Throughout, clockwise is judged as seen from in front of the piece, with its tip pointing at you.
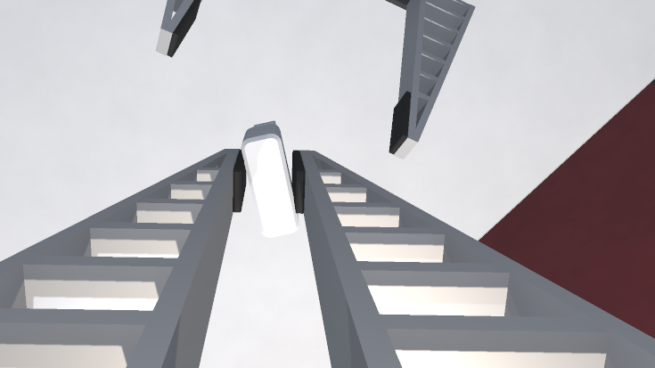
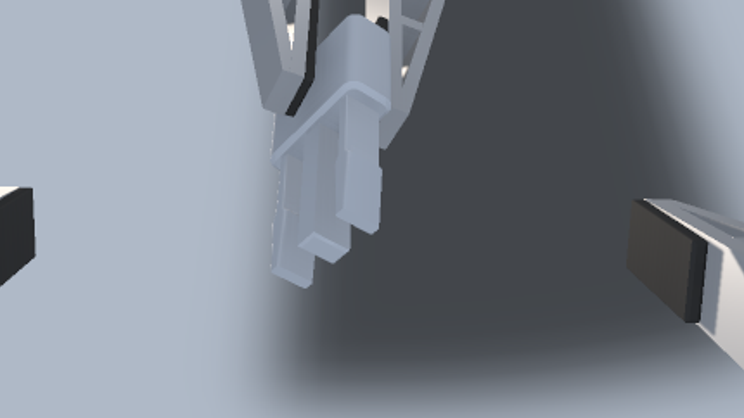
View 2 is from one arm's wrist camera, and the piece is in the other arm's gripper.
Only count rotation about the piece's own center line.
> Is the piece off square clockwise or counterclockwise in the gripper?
clockwise

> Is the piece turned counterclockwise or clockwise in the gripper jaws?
clockwise
